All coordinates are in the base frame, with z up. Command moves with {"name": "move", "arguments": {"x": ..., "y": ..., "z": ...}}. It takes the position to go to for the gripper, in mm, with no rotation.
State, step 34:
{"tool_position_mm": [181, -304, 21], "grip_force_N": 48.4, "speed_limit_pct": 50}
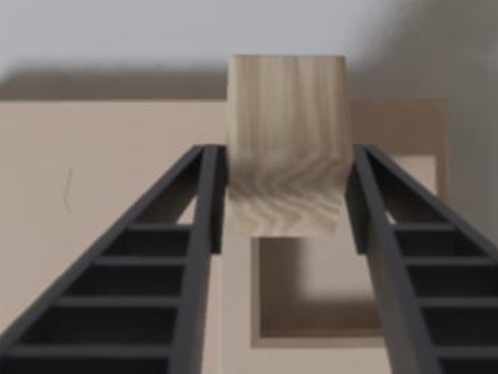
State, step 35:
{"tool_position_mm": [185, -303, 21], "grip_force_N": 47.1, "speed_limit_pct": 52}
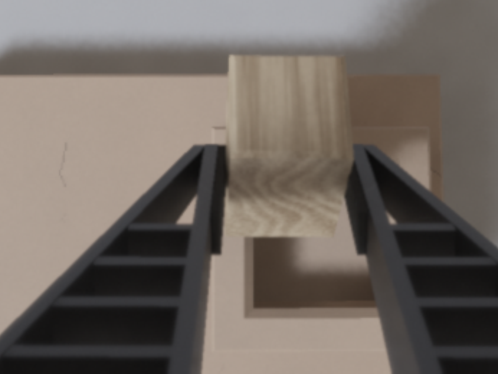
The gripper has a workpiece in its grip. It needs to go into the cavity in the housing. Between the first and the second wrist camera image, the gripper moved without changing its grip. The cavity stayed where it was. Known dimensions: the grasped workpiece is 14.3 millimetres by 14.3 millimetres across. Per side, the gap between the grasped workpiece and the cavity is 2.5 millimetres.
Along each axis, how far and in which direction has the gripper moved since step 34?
[4, 1, 0]
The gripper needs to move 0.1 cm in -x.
{"name": "move", "arguments": {"x": 184, "y": -303, "z": 21}}
